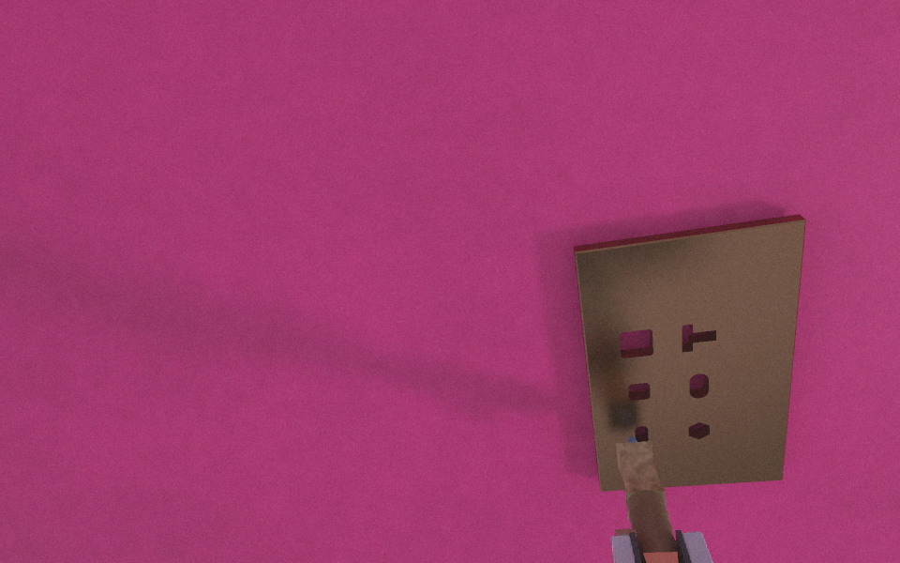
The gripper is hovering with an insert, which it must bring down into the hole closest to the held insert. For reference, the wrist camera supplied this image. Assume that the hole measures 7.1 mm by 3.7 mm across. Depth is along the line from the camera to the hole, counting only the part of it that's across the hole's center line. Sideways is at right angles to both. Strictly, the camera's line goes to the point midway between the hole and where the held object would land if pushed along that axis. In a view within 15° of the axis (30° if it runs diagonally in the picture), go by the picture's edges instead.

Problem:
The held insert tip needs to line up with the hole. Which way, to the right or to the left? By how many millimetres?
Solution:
3 mm right
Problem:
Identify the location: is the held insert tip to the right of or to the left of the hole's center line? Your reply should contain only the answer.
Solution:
Left
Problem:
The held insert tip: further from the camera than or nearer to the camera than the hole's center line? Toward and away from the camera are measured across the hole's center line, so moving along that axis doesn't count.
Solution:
Nearer
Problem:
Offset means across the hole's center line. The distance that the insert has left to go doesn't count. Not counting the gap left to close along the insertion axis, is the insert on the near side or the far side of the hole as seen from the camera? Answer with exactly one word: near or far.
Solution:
near
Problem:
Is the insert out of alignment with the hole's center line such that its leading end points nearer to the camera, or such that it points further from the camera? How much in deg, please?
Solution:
3 degrees nearer
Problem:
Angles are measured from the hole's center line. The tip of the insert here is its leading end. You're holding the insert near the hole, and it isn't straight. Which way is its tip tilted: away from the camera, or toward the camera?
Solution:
toward
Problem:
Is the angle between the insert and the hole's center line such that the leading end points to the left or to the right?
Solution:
Right
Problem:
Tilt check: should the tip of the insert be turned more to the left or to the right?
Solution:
left
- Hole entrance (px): (641, 435)
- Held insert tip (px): (631, 441)
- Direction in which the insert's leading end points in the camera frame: [0.12, -0.51, 0.85]
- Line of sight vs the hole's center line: 44 degrees
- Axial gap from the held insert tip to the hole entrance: 3 mm
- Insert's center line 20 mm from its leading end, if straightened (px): (647, 495)
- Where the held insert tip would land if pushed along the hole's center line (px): (629, 433)
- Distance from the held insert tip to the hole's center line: 4 mm
